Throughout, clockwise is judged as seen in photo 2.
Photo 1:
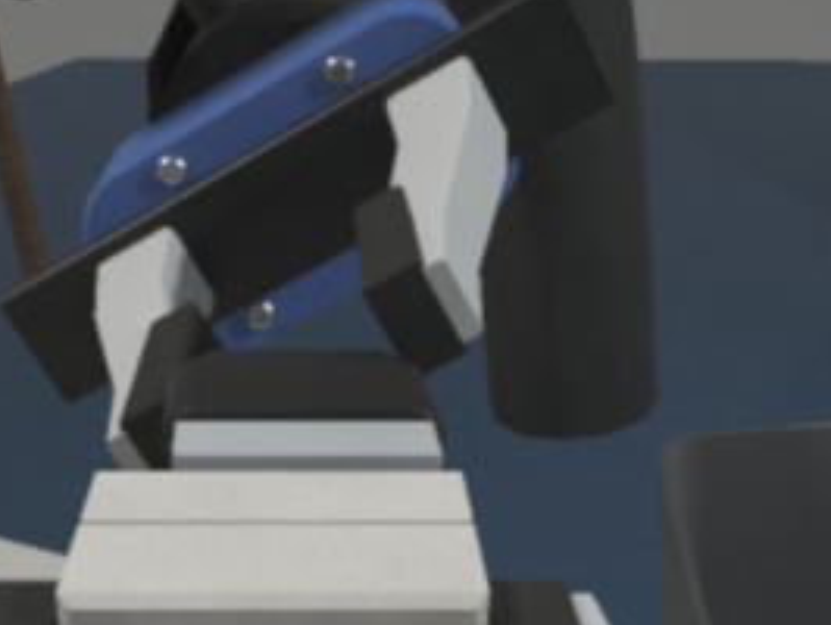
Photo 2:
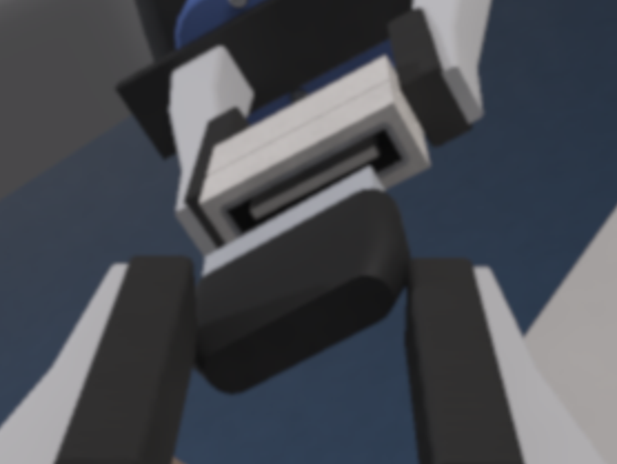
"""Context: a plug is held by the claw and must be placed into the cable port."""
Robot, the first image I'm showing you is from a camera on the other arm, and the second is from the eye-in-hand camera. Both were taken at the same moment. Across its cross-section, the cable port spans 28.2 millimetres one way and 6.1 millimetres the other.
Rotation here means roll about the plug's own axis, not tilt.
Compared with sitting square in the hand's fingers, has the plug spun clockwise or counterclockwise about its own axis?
counterclockwise
